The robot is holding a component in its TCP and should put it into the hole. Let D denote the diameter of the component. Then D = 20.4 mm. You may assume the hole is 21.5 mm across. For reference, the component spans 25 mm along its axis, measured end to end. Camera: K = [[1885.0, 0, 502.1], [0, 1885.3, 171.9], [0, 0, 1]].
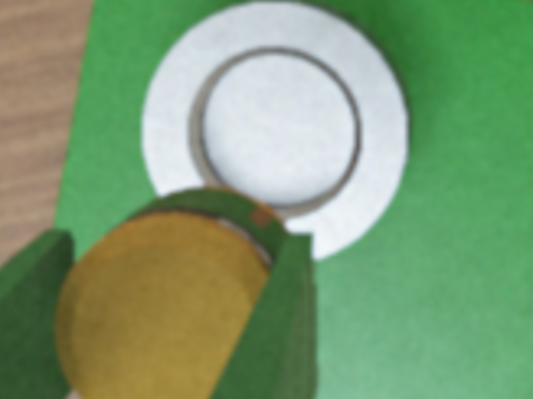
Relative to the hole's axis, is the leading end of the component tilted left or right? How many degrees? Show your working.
Leading end at (210, 281)
20 mm back along its center line: (174, 325)
If it were straight, that would be at (174, 325)
The difference has a component of 0.0 px left
At about 11.07 px/mm, that's 0.0 / 11.07 = 0.0 mm
Its tail end leans asin(0.0 / 20) = 0° that way
Answer: 0 deg

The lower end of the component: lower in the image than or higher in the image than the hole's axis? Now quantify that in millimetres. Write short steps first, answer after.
Leading end at (210, 281), hole at (274, 134)
Gap along the axis ≈ 71.3 mm
Pushed straight in, it lands at (293, 181)
Its miss has a component of 46.6 px toward the bottom of the picture
Scale that way ≈ 7.19 px/mm
Offset = 46.6 / 7.19 = 6.5 mm
Answer: 6.5 mm lower
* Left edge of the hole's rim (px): (197, 134)
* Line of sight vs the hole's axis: 10 deg
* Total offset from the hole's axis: 6.9 mm
